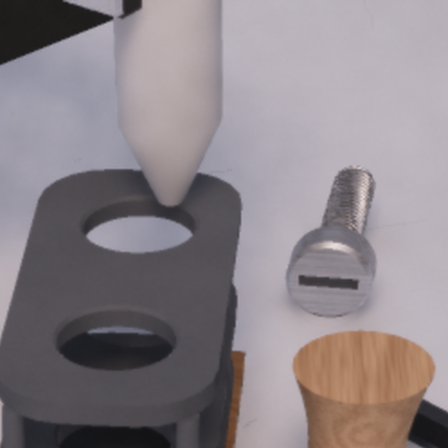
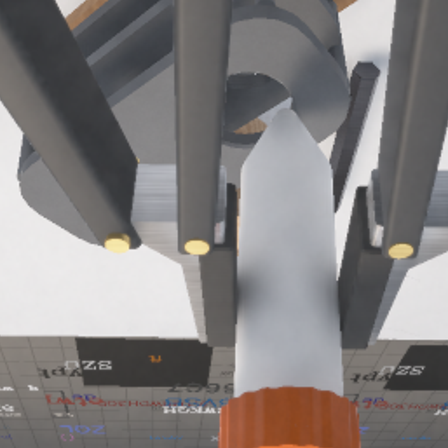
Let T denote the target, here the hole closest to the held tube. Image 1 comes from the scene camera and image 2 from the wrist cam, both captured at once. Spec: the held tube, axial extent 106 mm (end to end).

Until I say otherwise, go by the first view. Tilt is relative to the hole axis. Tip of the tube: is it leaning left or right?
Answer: Right.
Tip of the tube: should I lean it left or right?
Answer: Left.
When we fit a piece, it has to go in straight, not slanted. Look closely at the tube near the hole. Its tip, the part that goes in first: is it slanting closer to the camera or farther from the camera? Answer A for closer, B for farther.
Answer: B
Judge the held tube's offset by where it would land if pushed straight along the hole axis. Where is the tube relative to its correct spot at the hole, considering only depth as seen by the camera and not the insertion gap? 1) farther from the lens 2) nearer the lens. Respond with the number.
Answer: 1
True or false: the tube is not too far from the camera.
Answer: False
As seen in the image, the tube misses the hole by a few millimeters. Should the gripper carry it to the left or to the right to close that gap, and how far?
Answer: To the left, 7.4 mm
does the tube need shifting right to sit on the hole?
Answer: no
